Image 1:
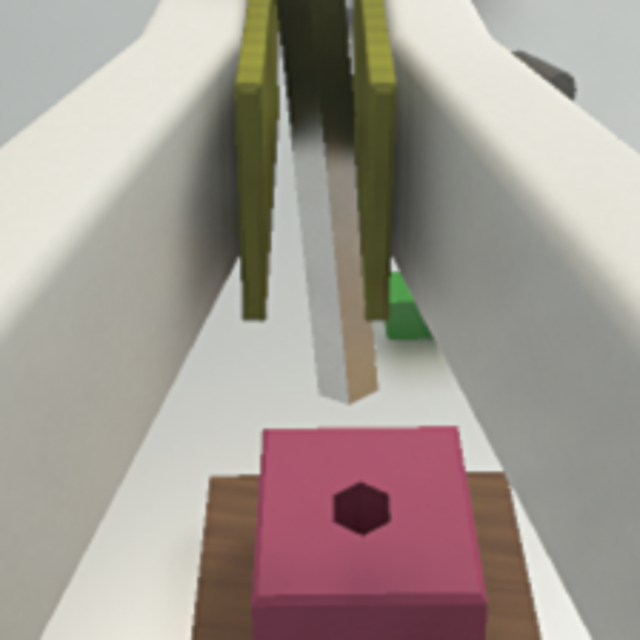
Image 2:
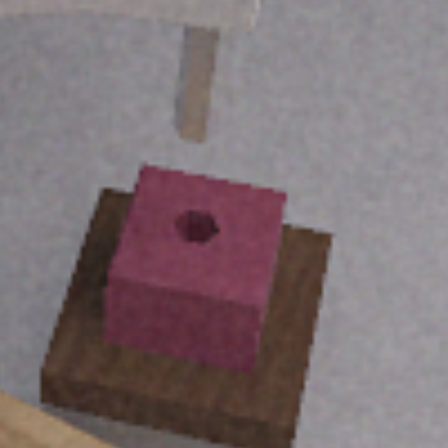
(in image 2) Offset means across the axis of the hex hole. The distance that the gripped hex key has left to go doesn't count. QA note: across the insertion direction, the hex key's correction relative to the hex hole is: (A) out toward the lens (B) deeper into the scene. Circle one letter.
A

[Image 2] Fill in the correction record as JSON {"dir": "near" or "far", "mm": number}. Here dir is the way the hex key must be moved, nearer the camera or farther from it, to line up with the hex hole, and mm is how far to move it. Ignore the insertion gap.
{"dir": "near", "mm": 1.7}

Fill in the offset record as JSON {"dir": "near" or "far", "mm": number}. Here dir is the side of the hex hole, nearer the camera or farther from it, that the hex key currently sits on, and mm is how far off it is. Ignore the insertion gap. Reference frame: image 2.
{"dir": "far", "mm": 1.7}

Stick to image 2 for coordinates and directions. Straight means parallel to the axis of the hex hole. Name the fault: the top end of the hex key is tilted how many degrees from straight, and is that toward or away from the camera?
4 degrees away from the camera

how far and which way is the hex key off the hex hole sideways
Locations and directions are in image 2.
1.5 mm left

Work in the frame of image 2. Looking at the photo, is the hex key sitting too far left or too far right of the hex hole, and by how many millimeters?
Too far left, 1.5 mm

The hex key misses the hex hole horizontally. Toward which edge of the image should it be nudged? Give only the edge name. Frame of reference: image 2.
right
